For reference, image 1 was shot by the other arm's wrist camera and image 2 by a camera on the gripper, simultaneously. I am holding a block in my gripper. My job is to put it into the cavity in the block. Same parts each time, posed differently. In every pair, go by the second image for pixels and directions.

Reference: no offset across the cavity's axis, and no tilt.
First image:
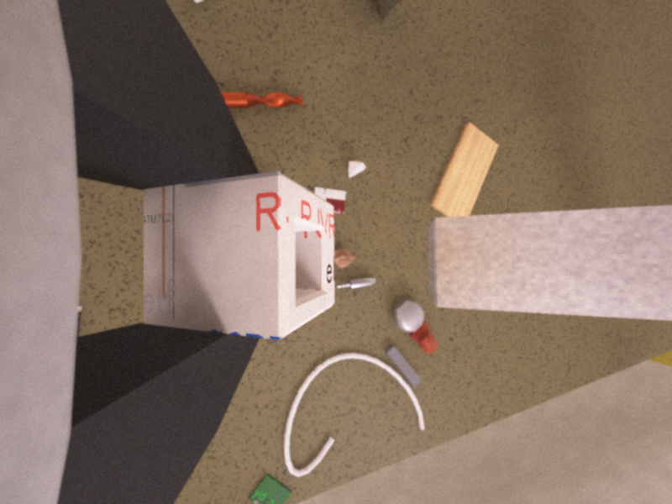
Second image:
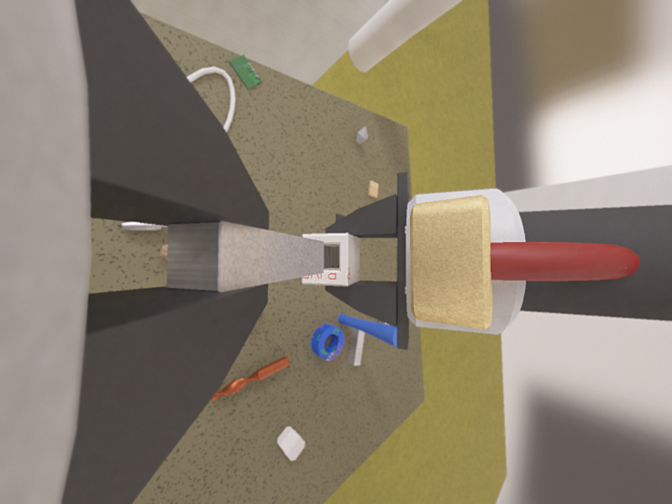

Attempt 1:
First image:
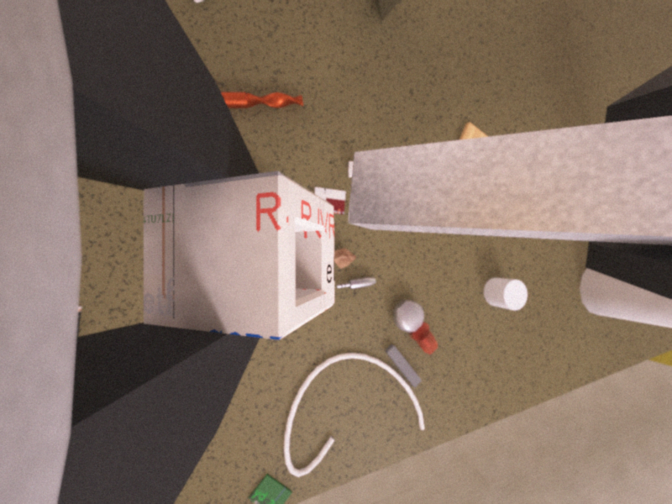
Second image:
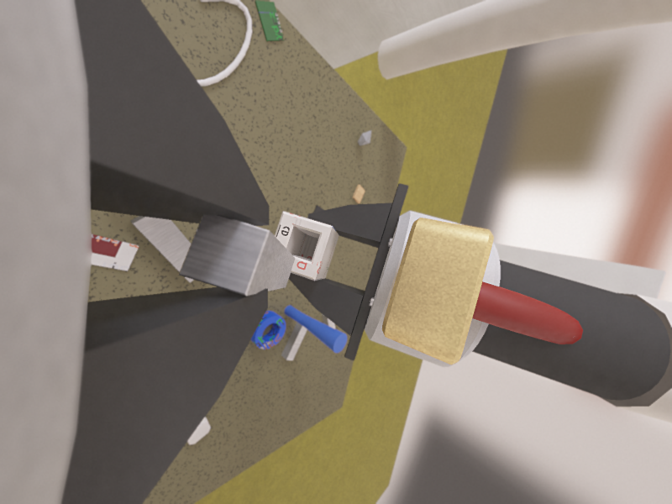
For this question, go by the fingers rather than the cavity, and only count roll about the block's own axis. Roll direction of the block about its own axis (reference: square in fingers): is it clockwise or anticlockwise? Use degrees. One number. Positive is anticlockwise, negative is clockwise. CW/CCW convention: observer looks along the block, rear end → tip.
-17
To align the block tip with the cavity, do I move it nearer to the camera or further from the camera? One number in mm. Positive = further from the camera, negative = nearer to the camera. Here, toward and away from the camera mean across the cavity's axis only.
-7
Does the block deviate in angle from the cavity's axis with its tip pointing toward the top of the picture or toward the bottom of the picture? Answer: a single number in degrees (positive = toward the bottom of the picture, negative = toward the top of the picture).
5
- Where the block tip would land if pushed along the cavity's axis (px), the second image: (283, 268)

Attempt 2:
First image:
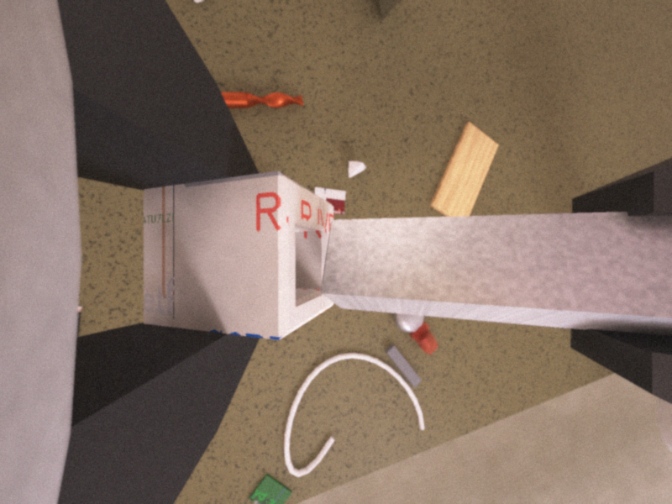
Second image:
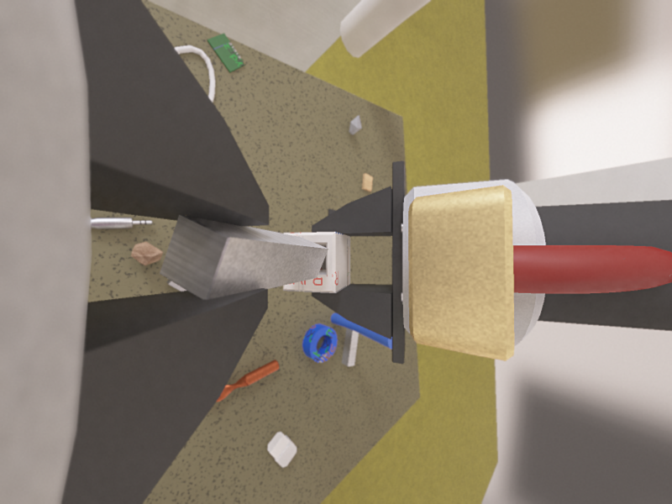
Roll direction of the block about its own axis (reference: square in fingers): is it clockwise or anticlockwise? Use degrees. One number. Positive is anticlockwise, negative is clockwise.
-22
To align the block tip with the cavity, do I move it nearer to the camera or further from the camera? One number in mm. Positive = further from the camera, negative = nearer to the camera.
2
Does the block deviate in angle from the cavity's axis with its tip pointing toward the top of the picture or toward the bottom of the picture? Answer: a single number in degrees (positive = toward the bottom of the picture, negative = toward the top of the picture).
1
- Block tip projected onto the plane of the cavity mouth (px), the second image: (313, 257)

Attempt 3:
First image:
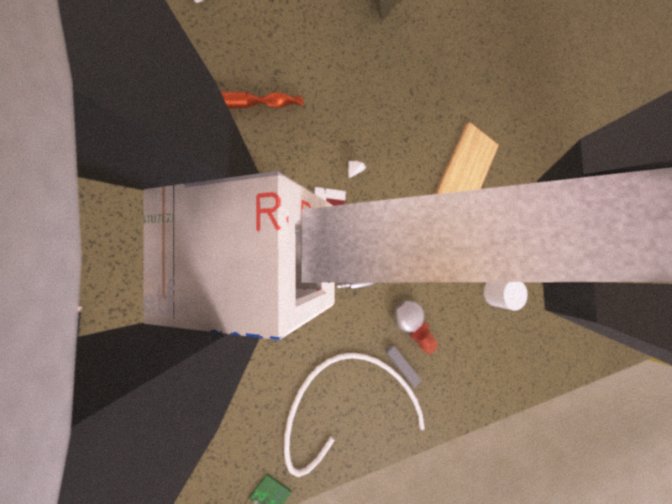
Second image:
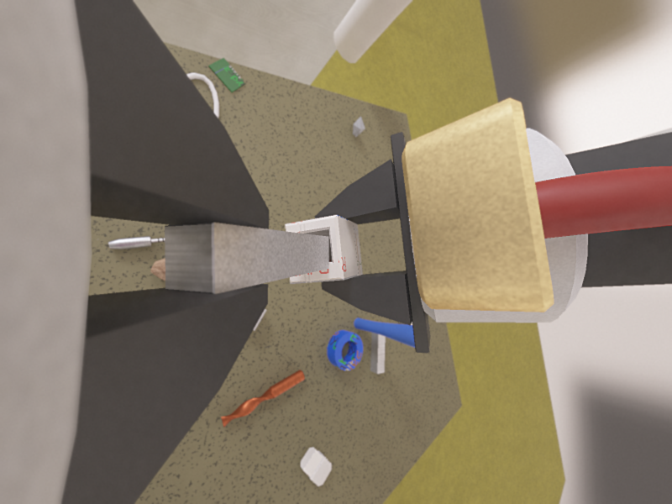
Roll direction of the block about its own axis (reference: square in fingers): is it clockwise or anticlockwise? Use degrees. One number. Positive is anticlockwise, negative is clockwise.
0
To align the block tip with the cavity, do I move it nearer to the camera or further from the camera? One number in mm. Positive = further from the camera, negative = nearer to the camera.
0
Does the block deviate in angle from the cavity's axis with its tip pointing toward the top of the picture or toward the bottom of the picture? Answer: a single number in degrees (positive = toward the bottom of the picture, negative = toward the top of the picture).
-2
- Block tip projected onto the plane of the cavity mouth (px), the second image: (315, 252)

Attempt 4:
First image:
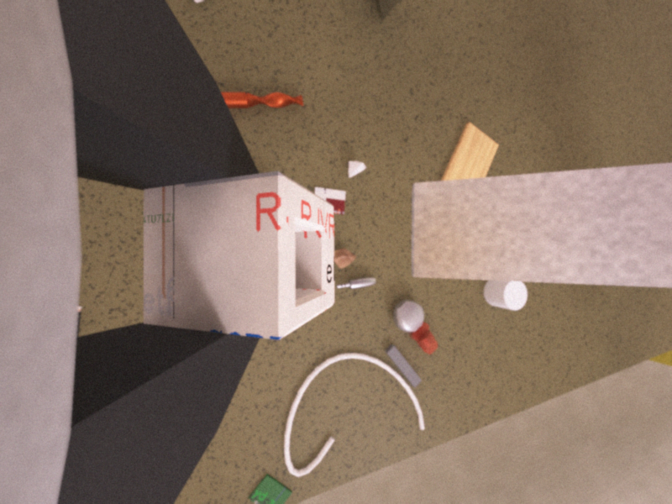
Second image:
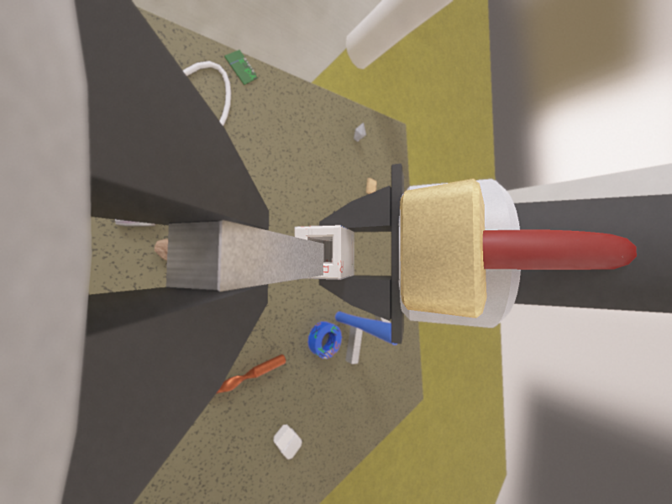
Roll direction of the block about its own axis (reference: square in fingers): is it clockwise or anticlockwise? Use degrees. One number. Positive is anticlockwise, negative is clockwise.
0
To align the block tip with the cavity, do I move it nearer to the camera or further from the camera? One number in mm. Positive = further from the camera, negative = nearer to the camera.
3
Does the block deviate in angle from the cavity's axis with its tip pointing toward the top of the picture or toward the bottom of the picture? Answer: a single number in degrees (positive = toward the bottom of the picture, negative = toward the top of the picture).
1
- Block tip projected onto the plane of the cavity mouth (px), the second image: (324, 259)

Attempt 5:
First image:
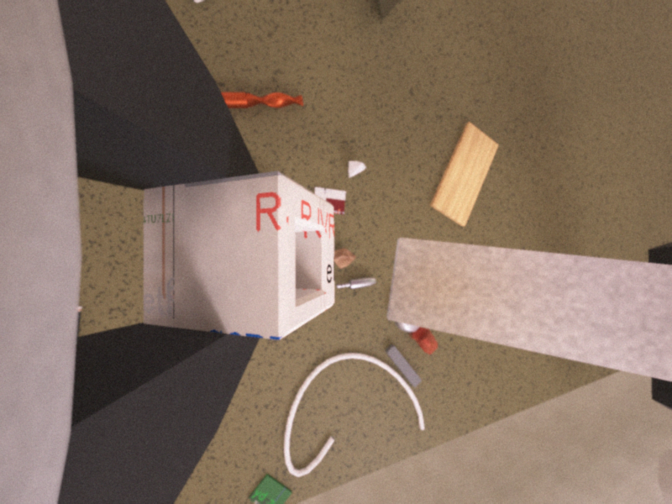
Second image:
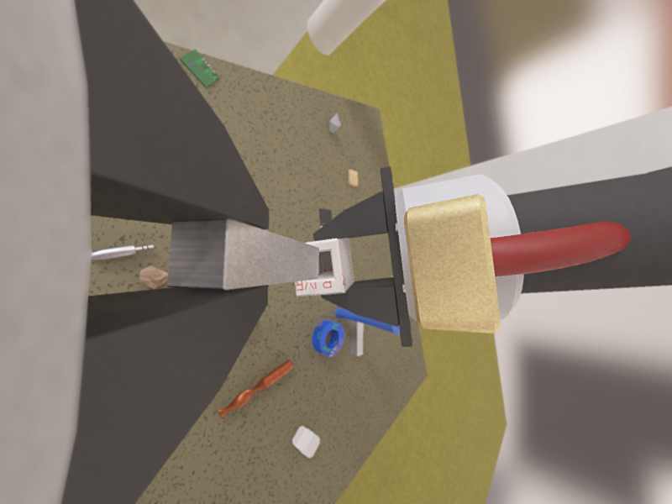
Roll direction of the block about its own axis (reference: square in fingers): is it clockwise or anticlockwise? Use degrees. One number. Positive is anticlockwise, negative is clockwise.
0
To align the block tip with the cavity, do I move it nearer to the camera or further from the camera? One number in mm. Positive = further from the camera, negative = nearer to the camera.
0
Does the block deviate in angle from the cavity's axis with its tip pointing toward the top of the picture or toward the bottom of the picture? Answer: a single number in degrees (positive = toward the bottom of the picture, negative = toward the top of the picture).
7
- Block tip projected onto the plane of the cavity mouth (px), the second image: (316, 259)
